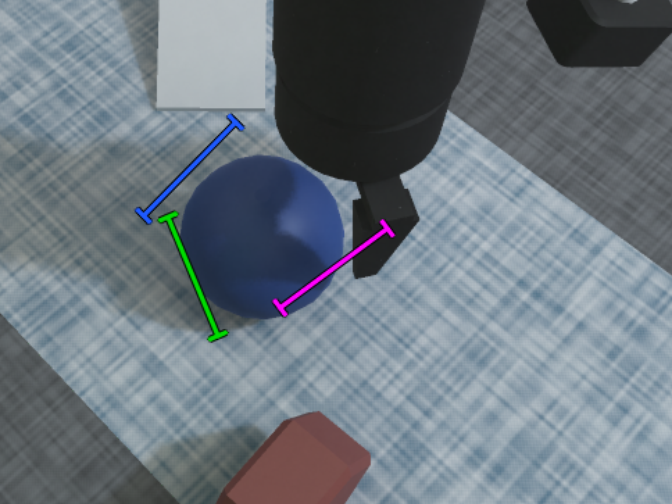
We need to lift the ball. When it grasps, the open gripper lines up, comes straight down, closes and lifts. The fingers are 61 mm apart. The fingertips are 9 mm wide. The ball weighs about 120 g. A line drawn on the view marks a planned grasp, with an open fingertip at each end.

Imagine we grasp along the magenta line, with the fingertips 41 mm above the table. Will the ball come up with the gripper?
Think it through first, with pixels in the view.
Open fingertips: (280, 307) and (387, 228)
Way in: a finger hits the ball at (273, 291).
Answer: No.
